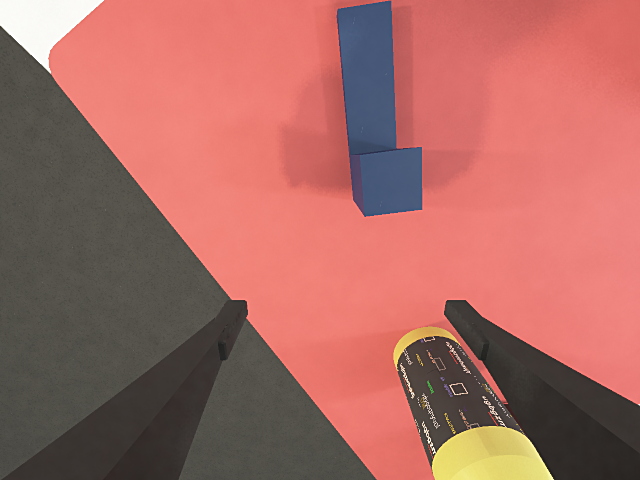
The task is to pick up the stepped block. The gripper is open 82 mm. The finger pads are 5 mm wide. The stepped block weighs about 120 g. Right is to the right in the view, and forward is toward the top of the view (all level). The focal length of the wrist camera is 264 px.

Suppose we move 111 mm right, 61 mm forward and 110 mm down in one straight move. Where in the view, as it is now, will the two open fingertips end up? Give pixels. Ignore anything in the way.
[430, 154] and [541, 153]

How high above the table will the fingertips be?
26 mm

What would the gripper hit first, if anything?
The stepped block

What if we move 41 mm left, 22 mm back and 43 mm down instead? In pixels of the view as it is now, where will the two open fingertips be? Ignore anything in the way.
[201, 299] and [339, 299]

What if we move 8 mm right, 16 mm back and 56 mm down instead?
[285, 280] and [414, 280]

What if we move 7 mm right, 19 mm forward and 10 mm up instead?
[254, 277] and [483, 277]

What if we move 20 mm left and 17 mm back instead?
[205, 340] and [392, 340]

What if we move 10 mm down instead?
[253, 295] and [434, 295]

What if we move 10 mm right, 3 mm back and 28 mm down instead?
[280, 283] and [437, 282]

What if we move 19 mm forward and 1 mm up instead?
[243, 267] and [452, 267]

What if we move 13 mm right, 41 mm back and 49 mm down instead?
[293, 320] and [421, 320]
